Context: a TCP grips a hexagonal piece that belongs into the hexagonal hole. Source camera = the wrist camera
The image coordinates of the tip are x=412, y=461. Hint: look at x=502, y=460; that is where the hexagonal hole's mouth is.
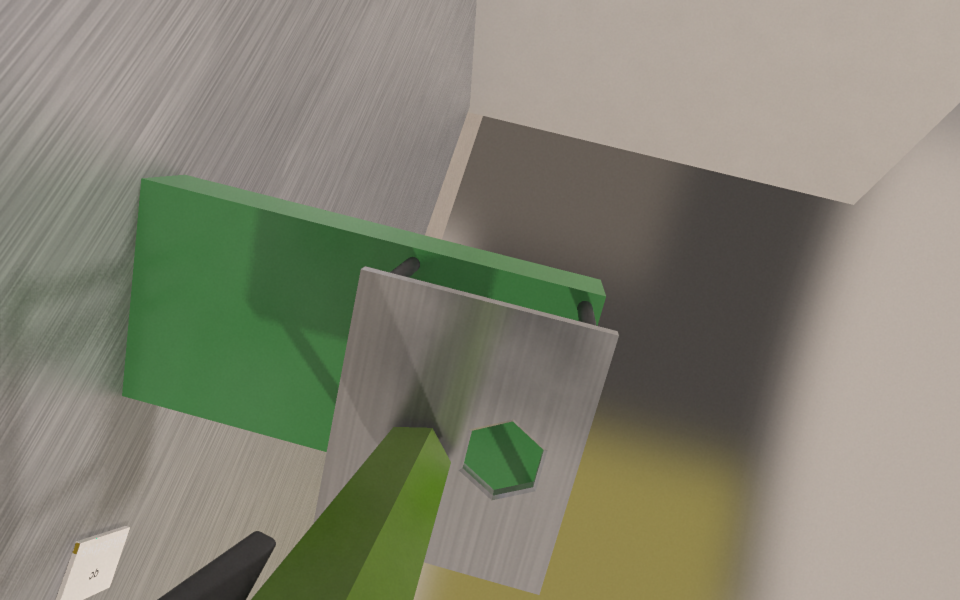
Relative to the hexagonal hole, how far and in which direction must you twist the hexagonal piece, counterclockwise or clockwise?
Twist it 17° counterclockwise.

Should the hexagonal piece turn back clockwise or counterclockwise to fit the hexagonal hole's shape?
counterclockwise

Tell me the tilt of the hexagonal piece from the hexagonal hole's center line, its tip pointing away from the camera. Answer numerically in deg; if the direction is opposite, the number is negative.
15

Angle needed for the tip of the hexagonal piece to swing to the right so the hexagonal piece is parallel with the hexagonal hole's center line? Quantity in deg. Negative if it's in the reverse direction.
1

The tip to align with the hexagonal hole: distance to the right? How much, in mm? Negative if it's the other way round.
23.6

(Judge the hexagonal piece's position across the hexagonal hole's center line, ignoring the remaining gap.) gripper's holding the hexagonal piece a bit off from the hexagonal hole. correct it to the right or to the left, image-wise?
to the right

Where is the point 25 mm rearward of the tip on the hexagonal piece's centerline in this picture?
x=398, y=487

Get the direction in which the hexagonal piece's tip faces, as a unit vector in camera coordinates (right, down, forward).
[0.02, 0.01, 1.00]

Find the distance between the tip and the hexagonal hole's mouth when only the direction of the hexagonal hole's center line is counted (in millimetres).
4.8

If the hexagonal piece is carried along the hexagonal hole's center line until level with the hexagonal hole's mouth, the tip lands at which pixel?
x=415, y=452

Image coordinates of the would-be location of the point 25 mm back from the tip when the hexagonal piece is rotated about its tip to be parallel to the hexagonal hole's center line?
x=388, y=512
